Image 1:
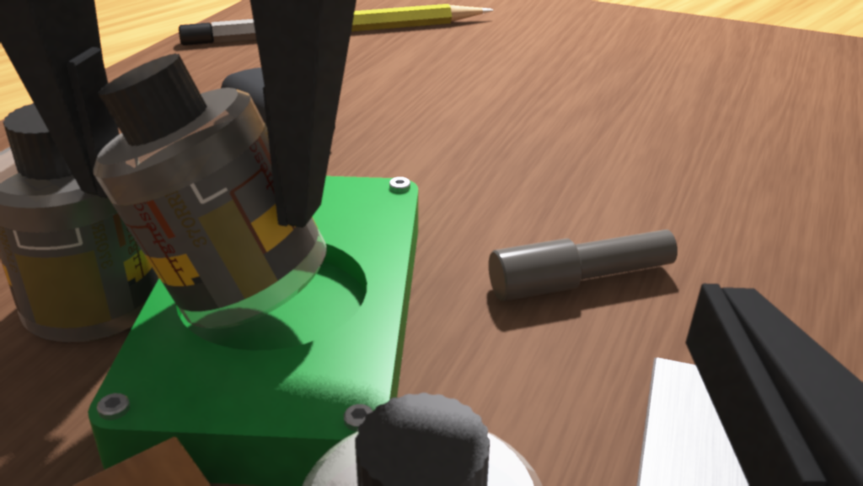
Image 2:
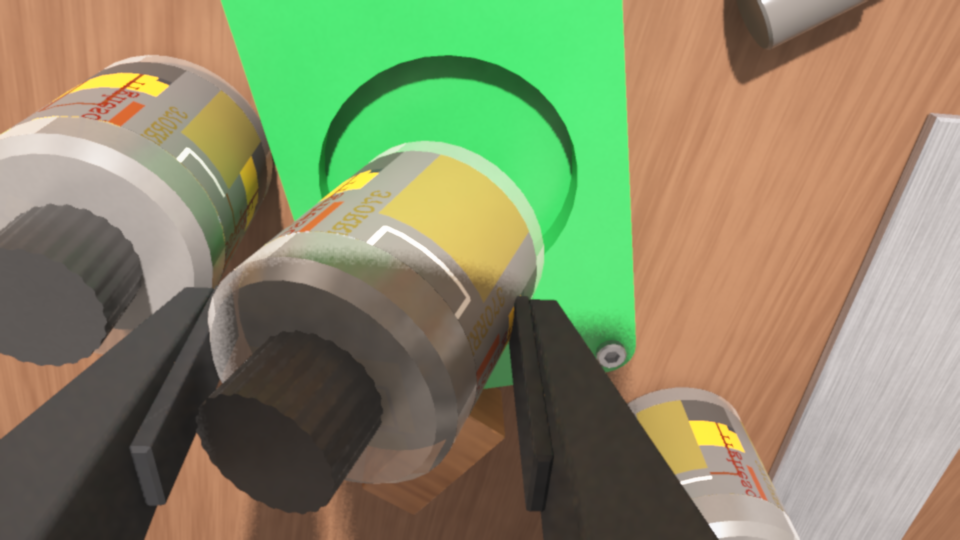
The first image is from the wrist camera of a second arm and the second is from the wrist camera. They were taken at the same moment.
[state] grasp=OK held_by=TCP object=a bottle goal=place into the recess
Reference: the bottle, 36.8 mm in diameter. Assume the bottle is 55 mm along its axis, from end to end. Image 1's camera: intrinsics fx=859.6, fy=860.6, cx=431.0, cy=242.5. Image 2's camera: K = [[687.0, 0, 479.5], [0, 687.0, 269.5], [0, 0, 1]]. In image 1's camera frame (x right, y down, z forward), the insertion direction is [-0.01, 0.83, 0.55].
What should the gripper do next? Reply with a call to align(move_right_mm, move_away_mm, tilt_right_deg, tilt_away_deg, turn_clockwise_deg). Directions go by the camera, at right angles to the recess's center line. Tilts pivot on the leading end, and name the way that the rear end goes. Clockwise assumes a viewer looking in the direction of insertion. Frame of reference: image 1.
align(3.2, 6.0, 20, -9, 0)
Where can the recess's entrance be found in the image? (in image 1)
[272, 288]
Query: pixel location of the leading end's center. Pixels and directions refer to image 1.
[258, 283]
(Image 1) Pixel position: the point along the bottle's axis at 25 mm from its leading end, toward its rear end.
[208, 195]
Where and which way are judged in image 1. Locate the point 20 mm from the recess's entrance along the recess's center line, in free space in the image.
[264, 219]
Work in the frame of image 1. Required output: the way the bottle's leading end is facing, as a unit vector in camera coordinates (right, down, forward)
[0.36, 0.82, 0.45]
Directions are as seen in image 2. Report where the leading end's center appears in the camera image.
[447, 235]
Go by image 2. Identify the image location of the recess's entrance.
[449, 185]
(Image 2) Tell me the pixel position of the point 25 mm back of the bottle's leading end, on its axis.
[383, 312]
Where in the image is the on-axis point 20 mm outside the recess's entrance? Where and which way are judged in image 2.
[447, 240]
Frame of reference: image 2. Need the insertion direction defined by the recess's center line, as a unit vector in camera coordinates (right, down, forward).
[-0.03, -0.53, 0.85]
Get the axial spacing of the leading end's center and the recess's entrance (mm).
6.3 mm
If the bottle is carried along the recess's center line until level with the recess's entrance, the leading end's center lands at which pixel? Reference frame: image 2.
[447, 219]
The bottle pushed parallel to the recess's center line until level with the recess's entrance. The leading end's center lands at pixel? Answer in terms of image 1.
[261, 304]
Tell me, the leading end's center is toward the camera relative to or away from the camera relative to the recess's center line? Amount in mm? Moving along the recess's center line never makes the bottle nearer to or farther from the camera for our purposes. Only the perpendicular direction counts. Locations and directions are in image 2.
away, 6.8 mm
